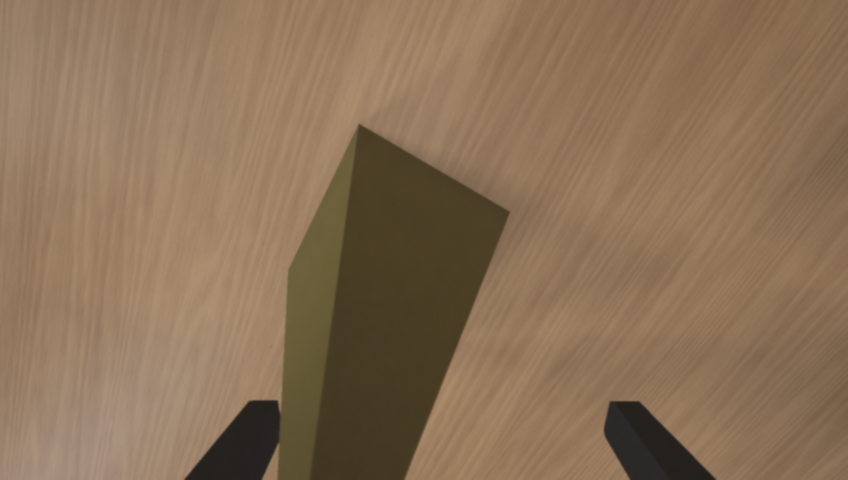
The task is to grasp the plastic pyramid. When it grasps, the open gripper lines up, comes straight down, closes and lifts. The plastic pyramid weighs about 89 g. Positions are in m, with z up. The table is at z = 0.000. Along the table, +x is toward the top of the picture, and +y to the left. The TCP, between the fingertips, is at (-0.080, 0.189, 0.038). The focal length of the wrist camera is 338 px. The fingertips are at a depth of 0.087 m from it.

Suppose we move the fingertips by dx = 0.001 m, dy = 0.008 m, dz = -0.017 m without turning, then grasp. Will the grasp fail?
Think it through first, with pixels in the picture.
Open fingertips: (275, 365) and (550, 366)
Their height above the table: 0.021 m
Way in: clear.
The fingers overlap it by 0.006 m from their tips.
They meet a corner or a slope.
That's too steep for friction to hold.
Answer: Yes.

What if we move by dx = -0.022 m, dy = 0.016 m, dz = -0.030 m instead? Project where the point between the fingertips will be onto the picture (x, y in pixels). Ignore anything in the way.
(392, 396)
